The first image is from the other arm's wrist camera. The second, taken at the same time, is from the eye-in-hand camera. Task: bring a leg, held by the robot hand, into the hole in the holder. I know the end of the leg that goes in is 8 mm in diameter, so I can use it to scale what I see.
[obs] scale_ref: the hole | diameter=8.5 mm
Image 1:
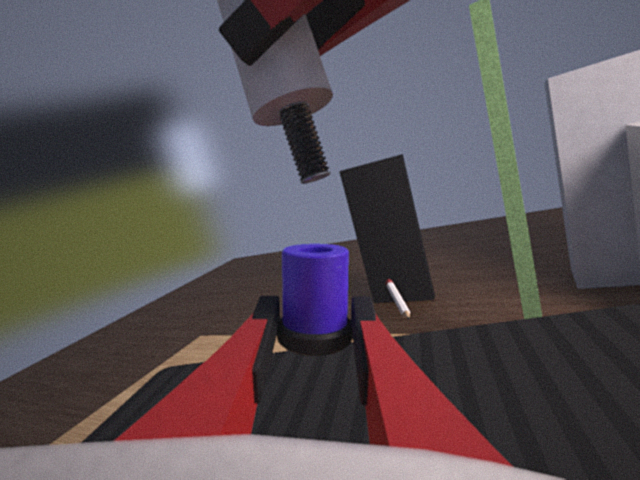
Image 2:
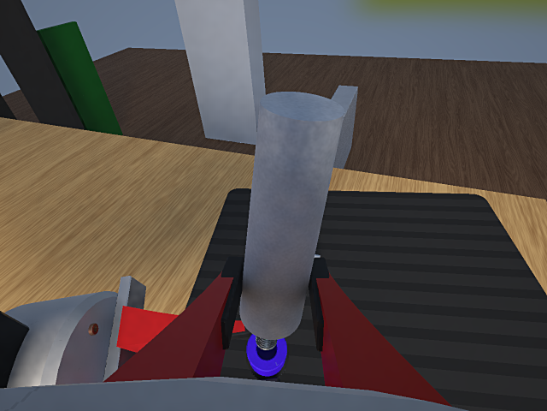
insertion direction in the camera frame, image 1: [-0.01, 0.99, 0.17]
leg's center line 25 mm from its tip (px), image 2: (272, 296)
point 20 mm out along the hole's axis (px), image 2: (266, 338)
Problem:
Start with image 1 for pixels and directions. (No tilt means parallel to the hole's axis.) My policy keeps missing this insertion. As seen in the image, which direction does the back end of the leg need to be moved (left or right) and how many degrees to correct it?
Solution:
Right, 18 degrees
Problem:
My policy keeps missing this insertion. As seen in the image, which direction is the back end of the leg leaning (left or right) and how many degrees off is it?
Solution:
Left, 18 degrees
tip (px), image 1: (316, 179)
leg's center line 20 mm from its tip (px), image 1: (290, 99)
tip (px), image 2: (266, 340)
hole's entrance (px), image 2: (266, 348)
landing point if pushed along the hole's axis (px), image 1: (315, 249)
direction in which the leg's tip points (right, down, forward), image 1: [0.31, 0.95, 0.03]
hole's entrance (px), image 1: (315, 249)
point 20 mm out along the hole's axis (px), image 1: (315, 167)
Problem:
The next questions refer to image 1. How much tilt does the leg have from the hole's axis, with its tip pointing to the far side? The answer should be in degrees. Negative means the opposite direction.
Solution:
-8
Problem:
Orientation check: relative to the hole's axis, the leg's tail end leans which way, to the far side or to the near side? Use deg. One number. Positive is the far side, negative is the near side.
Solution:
8
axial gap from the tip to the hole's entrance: 17.3 mm
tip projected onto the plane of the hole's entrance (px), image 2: (266, 348)
